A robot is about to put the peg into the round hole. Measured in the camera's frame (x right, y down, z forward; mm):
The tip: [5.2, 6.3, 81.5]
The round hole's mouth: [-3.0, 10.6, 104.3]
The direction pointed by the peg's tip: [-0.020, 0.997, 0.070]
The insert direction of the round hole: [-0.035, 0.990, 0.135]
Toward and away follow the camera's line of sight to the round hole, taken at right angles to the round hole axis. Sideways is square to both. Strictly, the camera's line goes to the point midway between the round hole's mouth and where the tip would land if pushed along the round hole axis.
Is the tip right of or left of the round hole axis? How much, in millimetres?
8.4 mm right

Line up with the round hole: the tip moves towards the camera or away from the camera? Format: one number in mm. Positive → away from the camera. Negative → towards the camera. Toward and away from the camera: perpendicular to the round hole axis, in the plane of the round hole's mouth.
+21.9

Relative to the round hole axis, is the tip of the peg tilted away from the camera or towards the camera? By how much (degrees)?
4° towards

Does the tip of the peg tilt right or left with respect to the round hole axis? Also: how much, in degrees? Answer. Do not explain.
1° right
